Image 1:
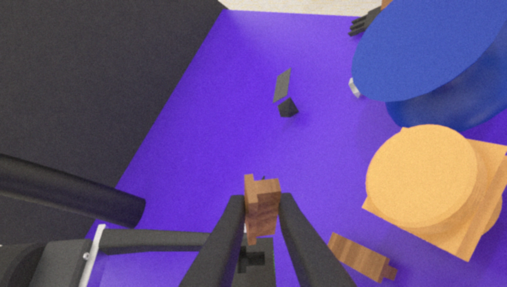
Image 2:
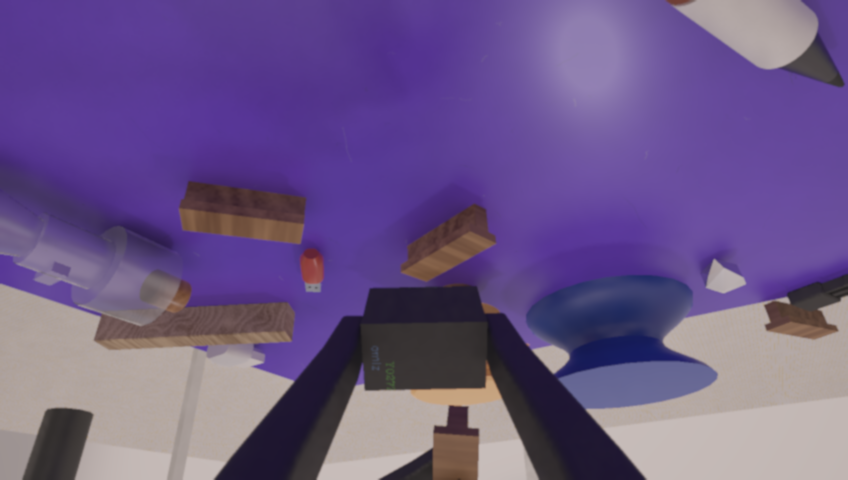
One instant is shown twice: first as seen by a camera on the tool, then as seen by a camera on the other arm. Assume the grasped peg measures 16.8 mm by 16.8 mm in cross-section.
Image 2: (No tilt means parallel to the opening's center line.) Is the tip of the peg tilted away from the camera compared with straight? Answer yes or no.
no
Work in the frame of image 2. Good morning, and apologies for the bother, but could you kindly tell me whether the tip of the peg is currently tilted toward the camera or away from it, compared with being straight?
Toward
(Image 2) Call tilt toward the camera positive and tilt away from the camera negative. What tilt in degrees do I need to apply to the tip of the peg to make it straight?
-3°
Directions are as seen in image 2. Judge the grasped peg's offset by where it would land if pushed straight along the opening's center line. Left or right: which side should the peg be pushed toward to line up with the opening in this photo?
left
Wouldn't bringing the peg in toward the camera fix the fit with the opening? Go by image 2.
Yes
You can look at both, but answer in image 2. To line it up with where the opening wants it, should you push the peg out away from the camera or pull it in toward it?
Pull in
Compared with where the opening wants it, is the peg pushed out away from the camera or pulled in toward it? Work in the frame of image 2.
Pushed out
